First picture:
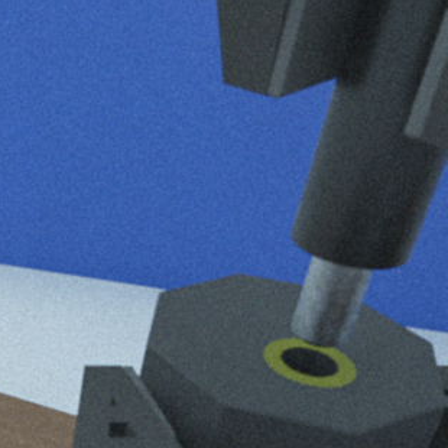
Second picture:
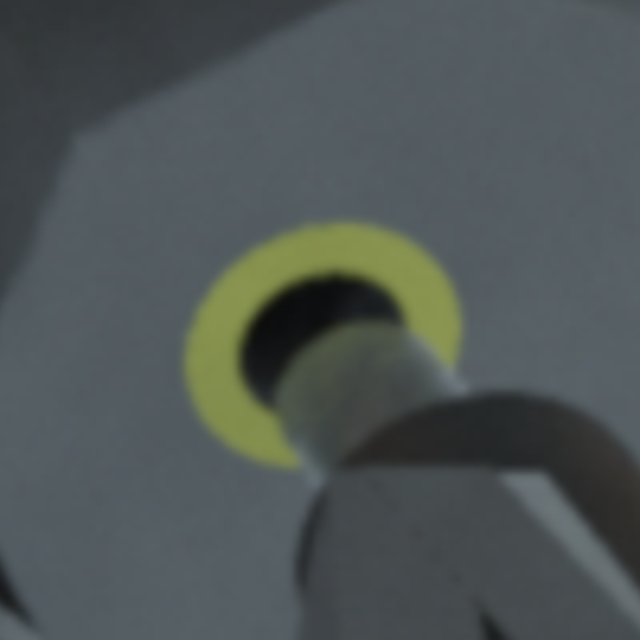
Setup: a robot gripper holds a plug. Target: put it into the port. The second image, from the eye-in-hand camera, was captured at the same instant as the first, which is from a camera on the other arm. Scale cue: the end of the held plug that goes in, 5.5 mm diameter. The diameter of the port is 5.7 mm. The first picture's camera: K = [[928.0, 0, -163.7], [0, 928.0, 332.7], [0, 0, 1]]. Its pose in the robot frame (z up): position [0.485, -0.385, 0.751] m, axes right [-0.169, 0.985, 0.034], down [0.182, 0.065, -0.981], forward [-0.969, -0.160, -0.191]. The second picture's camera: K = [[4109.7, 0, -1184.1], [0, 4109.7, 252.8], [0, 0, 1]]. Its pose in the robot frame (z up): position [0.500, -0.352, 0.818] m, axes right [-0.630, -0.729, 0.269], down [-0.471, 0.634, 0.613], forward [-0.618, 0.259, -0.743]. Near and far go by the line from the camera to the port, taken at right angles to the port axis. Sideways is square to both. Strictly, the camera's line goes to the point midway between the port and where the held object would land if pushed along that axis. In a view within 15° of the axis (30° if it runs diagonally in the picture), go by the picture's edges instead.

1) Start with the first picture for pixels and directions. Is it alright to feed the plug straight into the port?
Yes. It's lined up and straight, so guide it straight in.
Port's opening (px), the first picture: (309, 362)
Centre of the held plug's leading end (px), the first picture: (317, 337)
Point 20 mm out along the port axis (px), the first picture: (368, 187)
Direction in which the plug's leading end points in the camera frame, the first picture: [0.00, 0.84, 0.54]
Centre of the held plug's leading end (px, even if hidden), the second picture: (353, 387)
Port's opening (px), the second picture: (322, 346)
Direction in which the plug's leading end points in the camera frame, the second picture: [0.01, -0.41, 0.91]
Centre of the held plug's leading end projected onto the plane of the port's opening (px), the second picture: (322, 346)
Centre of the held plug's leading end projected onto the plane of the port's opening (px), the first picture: (309, 362)
